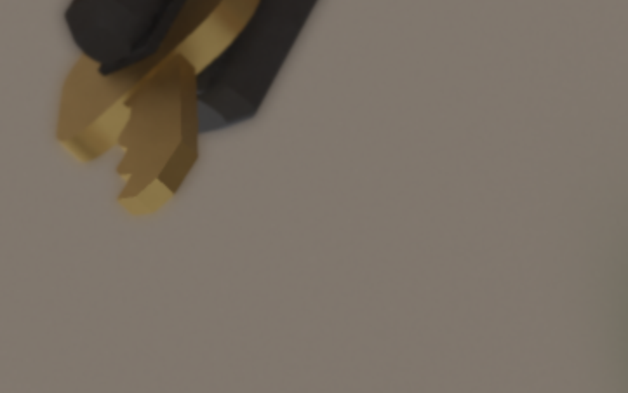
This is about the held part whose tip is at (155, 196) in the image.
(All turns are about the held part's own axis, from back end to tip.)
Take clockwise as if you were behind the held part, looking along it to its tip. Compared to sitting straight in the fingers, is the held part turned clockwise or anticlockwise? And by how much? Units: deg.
anticlockwise, 6°
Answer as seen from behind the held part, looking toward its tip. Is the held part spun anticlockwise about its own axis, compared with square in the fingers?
yes
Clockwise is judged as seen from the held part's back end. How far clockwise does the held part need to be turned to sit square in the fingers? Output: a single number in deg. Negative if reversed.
6
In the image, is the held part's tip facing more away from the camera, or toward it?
toward
